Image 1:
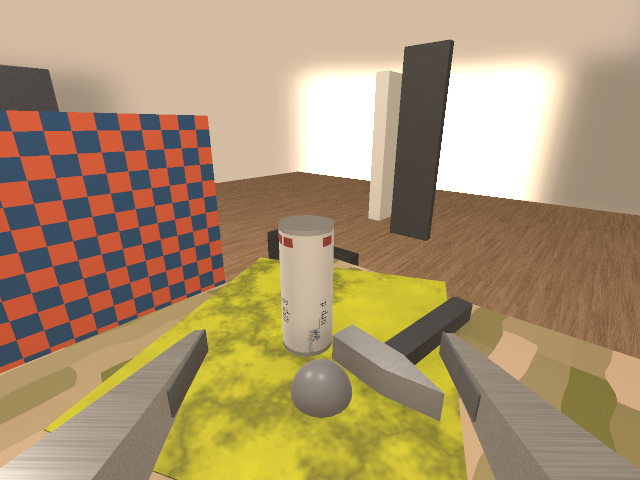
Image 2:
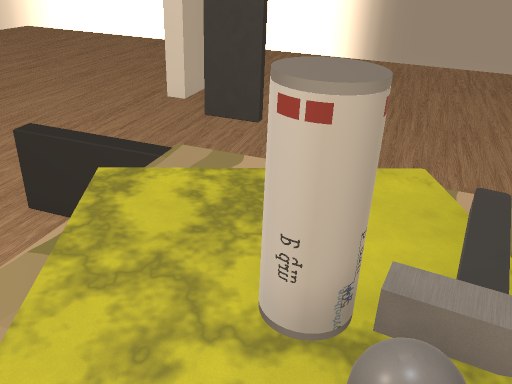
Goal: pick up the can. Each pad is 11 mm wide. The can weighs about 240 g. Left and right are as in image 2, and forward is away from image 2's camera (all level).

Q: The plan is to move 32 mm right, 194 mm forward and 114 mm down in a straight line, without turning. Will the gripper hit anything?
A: Yes
